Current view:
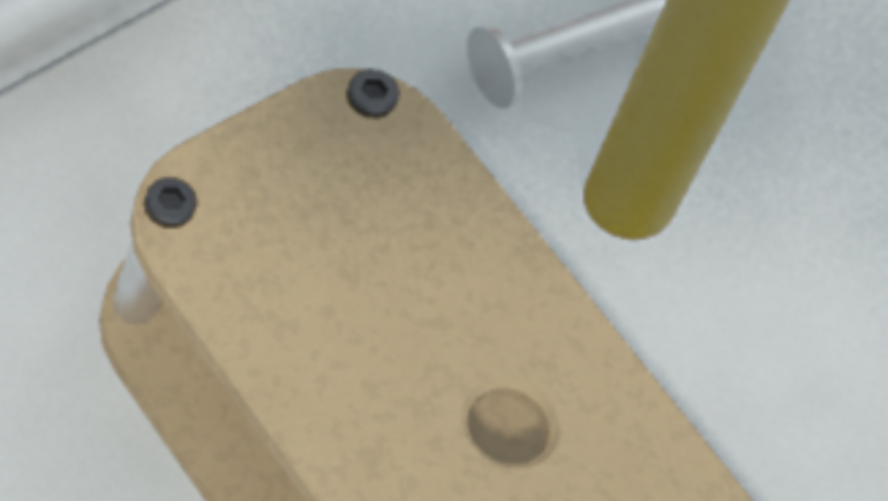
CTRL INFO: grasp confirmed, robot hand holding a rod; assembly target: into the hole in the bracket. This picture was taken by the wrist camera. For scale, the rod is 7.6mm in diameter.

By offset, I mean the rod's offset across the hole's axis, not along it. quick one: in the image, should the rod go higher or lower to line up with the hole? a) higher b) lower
b
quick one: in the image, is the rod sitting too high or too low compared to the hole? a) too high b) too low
a
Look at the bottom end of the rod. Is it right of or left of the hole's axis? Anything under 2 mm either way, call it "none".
none
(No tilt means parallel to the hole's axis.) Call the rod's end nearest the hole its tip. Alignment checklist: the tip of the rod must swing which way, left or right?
left
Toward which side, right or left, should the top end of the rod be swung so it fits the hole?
right
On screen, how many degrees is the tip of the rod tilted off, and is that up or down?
3°, up
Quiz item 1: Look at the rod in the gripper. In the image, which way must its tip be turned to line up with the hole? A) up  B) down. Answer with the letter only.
B
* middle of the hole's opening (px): [510, 423]
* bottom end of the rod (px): [629, 198]
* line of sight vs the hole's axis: 27°
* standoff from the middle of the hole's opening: 0.0412 m
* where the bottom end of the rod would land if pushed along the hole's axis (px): [497, 388]
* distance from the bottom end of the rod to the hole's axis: 0.0037 m
